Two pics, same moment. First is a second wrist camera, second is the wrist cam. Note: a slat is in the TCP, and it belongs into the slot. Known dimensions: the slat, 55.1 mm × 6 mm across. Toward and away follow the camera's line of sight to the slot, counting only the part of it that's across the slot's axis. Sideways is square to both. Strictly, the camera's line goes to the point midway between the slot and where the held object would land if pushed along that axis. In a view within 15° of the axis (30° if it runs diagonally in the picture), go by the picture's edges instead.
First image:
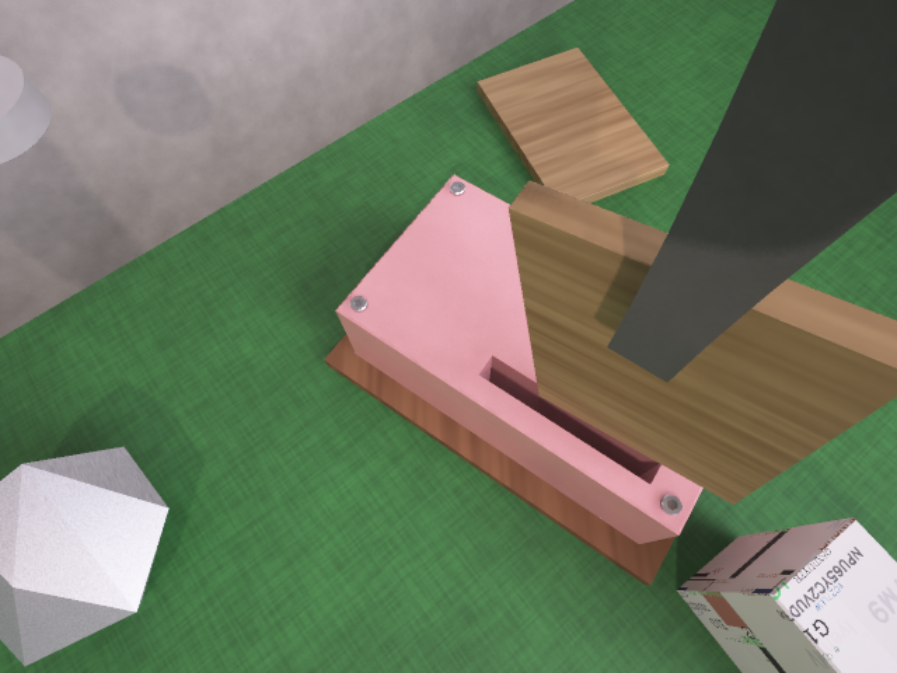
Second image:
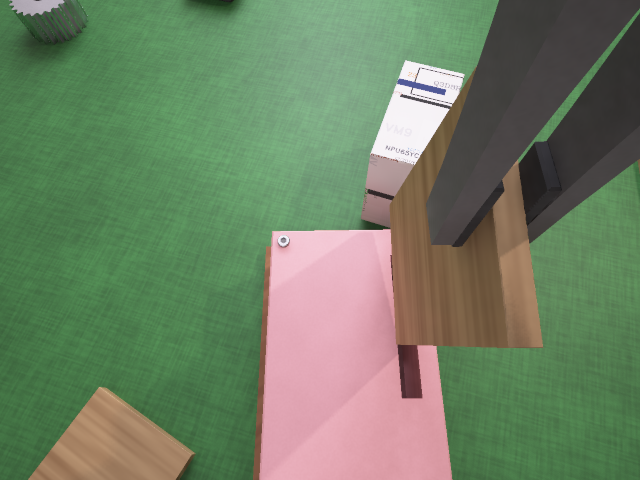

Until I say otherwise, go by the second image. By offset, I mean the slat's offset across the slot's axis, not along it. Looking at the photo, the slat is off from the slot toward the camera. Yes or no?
No
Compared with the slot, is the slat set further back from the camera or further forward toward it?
Further back
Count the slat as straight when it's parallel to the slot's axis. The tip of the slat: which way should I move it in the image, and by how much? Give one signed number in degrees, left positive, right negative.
-9°
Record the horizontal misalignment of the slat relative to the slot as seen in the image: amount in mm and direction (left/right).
11 mm left
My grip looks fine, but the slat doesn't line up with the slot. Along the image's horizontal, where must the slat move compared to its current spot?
To the right of it.
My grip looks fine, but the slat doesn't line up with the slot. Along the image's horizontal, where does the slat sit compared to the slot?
To the left of it.
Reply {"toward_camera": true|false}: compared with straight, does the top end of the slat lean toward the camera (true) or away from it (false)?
{"toward_camera": true}
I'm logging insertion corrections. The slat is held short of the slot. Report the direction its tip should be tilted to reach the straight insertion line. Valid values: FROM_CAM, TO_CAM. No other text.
TO_CAM
